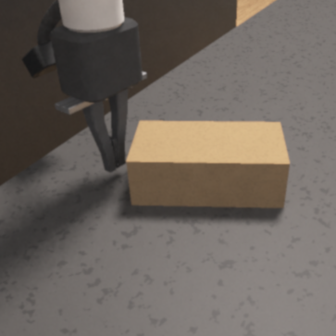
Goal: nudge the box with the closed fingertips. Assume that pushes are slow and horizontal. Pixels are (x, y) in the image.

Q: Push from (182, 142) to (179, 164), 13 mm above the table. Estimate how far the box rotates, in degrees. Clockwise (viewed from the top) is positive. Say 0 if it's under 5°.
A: -23
